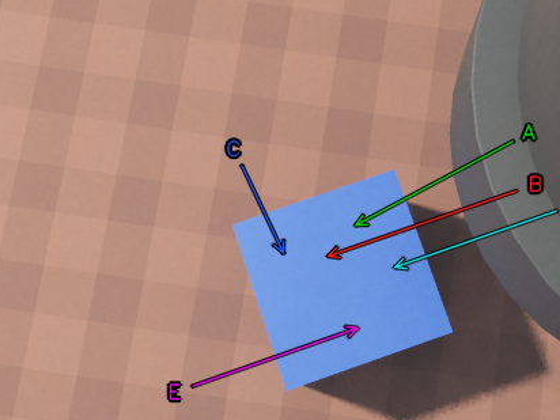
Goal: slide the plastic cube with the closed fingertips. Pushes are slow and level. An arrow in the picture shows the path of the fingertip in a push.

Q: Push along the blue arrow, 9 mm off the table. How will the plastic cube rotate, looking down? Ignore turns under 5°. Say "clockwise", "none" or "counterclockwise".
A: counterclockwise
